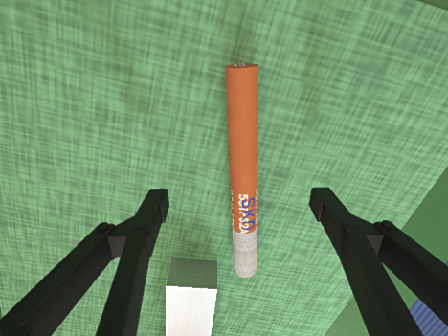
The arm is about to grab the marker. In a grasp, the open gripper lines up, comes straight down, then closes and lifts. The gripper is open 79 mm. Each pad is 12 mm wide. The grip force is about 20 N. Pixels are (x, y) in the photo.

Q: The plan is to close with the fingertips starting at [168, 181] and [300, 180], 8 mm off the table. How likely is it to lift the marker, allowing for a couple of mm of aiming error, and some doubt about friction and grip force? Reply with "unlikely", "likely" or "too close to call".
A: too close to call
